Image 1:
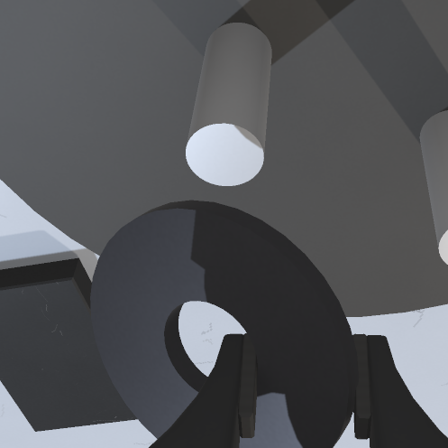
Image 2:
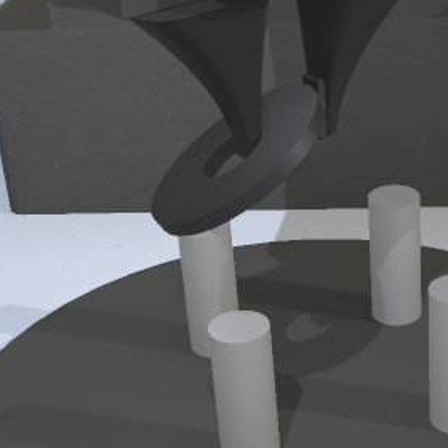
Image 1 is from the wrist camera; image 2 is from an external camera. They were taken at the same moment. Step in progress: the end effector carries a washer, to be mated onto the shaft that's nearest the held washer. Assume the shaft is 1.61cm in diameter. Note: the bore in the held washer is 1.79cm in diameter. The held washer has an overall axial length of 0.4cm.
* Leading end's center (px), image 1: [223, 339]
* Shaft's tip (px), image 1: [224, 155]
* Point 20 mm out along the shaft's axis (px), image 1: [215, 220]
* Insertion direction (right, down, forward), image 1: [0.01, -0.62, 0.78]
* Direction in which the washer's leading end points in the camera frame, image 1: [0.46, -0.31, 0.83]
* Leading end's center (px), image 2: [242, 164]
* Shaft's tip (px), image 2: [238, 326]
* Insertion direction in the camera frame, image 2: [0.05, 0.88, 0.47]
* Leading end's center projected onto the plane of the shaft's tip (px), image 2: [256, 326]
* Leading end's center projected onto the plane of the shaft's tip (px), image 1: [241, 168]
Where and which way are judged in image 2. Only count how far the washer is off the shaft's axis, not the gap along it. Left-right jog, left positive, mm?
4.6 mm
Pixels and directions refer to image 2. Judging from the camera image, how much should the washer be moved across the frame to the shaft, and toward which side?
4.6 mm toward the left
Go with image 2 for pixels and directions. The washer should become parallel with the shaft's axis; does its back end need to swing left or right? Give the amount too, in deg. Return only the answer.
32° right
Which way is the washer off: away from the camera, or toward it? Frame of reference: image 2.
toward
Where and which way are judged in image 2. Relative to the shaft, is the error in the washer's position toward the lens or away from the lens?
Toward the lens
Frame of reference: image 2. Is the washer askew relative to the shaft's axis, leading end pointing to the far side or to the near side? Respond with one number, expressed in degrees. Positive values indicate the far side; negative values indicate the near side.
1
